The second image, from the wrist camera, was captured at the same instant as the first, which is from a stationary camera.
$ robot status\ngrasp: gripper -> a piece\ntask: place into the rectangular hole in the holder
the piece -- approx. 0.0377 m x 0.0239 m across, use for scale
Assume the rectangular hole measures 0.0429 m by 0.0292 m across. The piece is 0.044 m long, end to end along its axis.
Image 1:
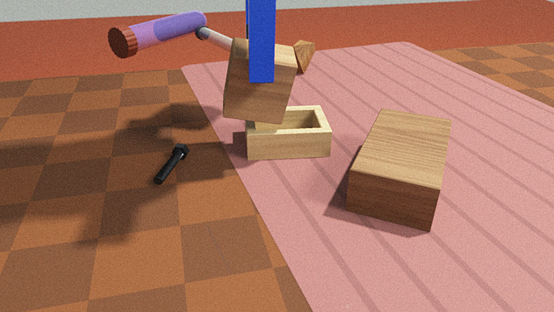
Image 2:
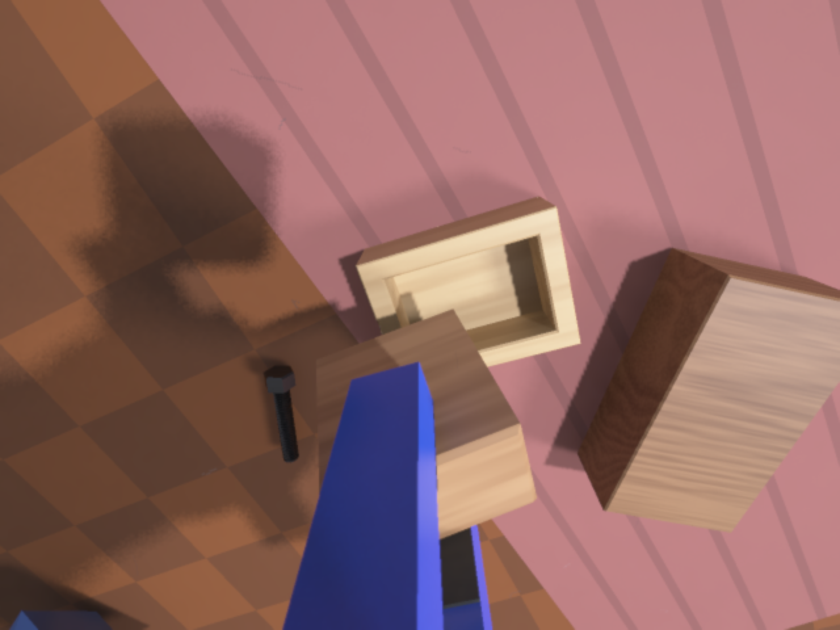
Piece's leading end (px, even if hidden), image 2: [398, 365]
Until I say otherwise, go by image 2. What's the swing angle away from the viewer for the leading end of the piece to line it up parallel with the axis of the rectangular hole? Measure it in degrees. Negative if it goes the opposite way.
8
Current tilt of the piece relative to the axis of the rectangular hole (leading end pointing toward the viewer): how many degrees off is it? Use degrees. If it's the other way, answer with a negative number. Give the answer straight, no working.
8
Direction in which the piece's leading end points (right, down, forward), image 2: [-0.22, -0.50, 0.84]
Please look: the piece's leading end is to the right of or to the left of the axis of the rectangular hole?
Left
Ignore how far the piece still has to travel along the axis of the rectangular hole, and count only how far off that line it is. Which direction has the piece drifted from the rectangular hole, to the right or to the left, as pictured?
It has drifted to the left.
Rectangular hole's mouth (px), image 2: [472, 306]
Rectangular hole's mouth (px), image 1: [286, 118]
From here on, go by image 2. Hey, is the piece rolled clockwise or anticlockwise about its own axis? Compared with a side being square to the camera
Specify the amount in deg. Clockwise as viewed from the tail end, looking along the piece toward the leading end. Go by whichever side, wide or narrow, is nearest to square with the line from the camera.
Anticlockwise, 5°
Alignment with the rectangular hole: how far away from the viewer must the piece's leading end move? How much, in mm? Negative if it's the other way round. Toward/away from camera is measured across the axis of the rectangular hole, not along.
-12
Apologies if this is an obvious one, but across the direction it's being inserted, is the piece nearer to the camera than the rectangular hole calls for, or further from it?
further
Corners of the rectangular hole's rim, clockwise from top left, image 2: [384, 280], [537, 235], [556, 331], [415, 367]
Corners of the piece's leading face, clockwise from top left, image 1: [224, 98], [276, 105], [279, 124], [224, 117]
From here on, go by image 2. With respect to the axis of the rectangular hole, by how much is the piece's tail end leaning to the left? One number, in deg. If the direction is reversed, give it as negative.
-13
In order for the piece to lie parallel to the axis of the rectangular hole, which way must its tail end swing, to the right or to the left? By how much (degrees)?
Left, 13°
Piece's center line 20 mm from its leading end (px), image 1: [257, 85]
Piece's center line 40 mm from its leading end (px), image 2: [434, 487]
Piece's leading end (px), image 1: [251, 111]
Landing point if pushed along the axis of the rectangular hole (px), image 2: [400, 348]
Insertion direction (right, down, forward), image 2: [0.02, -0.40, 0.92]
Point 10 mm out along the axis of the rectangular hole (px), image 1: [286, 105]
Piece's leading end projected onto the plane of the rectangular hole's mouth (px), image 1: [251, 124]
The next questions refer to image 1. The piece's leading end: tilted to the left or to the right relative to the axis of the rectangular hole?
Left
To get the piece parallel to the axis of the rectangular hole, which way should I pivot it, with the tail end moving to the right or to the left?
Left
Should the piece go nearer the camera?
No
